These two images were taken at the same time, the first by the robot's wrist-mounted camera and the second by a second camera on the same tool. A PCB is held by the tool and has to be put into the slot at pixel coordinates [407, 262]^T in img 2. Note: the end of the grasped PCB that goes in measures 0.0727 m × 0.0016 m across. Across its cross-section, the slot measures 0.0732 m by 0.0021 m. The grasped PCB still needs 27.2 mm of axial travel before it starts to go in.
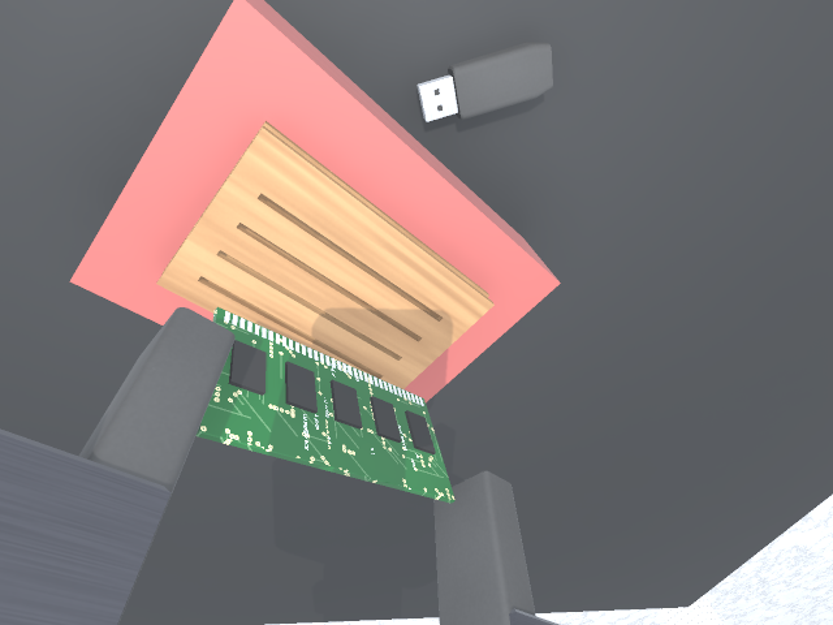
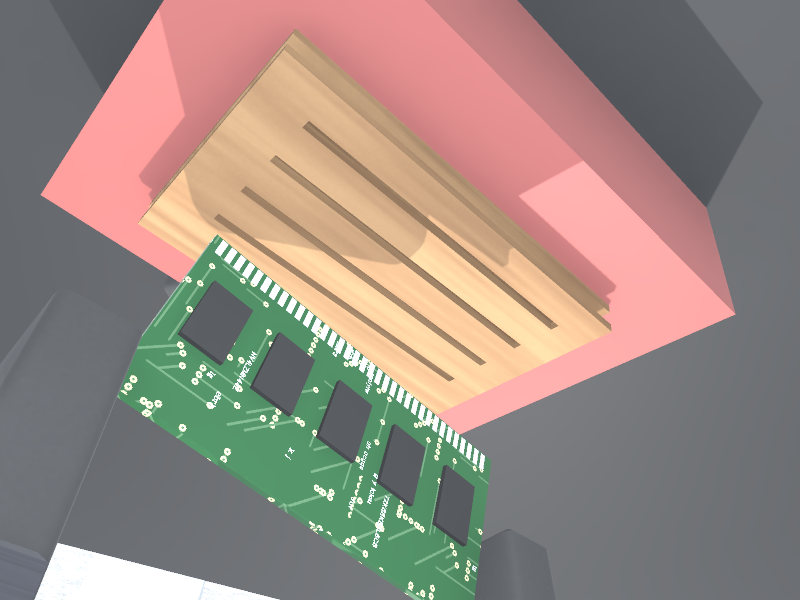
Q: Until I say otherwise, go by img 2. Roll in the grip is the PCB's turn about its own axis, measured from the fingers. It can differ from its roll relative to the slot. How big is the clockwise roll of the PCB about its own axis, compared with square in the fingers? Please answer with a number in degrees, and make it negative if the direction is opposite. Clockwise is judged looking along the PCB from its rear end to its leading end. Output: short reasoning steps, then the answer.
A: Across its leading end, its midline runs from (222, 241) to (483, 457)
Square in the fingers, that would run from (221, 241) to (484, 457)
So it's rolled about 0°
Final answer: 0

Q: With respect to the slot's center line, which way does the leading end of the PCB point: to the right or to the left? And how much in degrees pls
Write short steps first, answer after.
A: Leading end at (364, 359)
30 mm back along its center line: (319, 490)
If it were straight, that would be at (332, 503)
The difference has a component of 15.1 px to the left
At about 6.2 px/mm, that's 15.1 / 6.2 = 2.4 mm
Its rear end leans asin(2.4 / 30) = 5° that way, so its leading end points to the right
Final answer: 5 deg right

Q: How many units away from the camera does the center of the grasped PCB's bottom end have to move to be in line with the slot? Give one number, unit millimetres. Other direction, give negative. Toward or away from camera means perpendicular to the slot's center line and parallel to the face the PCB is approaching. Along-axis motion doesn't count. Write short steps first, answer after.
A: Img 2: leading end at (364, 359), slot at (407, 262)
Img 1: leading end at (335, 361), slot at (319, 311)
Let g be the gap along the axis, d the offset away from img 2's camera, and s the offset to the right in img 2
s ≈ -4.6 mm
In img 2 it looks 20.0 mm out along the axis: 0.69 g + 0.72 d + 0.02 s = 20.0
In img 1 it looks 14.2 mm out along the axis: 0.57 g - 0.82 d - 0.02 s = 14.2
Solving: g = 27.3 mm, d = 1.8 mm
Final answer: -1.8

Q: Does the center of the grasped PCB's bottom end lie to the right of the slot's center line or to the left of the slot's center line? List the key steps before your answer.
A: Leading end at (364, 359), slot at (407, 262)
Gap along the axis ≈ 27.2 mm
Pushed straight in, it lands at (386, 263)
Its miss has a component of 20.9 px to the left
Scale that way ≈ 4.54 px/mm
Offset = 20.9 / 4.54 = 4.6 mm
Final answer: Left

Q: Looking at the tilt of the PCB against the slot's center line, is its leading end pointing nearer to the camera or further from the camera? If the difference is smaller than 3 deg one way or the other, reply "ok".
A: Further

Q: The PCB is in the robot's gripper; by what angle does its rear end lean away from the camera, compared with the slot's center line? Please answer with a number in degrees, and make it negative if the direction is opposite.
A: -6
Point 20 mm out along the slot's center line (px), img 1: (319, 349)
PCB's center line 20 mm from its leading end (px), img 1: (343, 418)
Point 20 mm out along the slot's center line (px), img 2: (394, 330)
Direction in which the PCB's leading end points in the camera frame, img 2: [0.21, -0.63, 0.75]
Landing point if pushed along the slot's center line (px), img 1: (333, 308)
